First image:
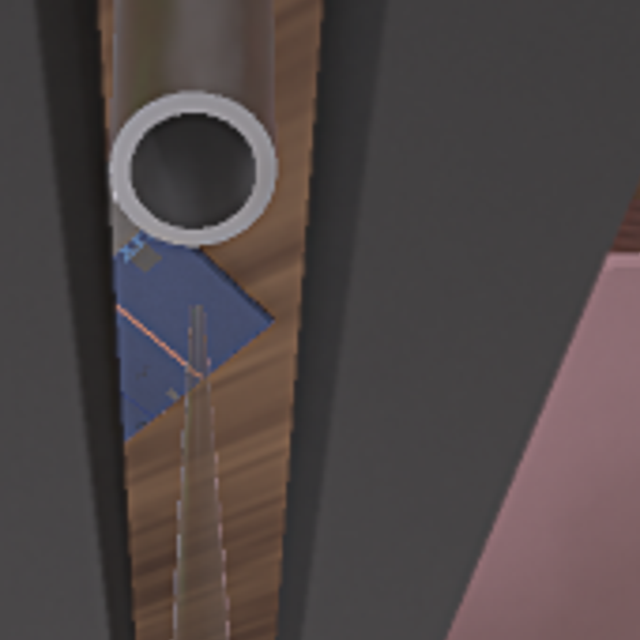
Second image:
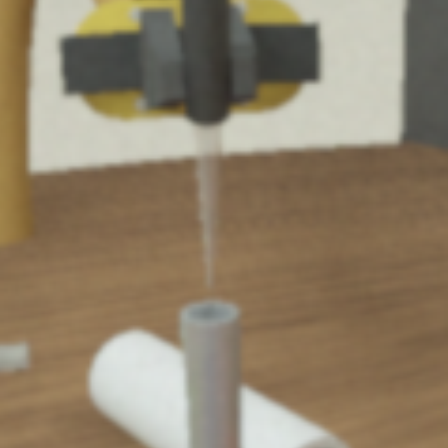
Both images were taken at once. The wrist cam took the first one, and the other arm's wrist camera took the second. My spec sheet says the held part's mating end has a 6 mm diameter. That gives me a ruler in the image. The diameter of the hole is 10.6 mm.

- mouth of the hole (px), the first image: (193, 173)
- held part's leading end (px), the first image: (197, 310)
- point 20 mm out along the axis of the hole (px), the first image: (192, 367)
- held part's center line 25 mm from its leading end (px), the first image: (200, 586)
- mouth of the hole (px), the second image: (209, 312)
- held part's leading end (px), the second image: (211, 288)
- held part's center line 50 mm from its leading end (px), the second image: (207, 70)
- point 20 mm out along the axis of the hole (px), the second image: (206, 230)
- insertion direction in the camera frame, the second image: [0.03, 0.90, 0.43]
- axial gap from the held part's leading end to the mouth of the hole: 8 mm
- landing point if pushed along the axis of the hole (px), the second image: (212, 322)
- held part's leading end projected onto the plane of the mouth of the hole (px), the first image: (197, 235)

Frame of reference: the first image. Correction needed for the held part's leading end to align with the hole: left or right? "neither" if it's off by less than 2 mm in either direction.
neither

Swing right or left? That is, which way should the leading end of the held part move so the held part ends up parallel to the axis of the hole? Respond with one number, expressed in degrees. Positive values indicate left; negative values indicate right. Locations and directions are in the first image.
-1

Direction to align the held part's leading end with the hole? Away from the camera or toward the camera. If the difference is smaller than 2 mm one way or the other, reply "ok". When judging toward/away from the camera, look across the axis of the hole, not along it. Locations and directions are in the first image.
toward

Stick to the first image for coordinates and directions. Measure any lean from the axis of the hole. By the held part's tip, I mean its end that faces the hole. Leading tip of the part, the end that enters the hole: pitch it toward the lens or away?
Away

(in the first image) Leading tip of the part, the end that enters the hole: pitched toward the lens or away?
Toward the lens

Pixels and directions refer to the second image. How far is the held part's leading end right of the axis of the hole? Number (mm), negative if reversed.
1
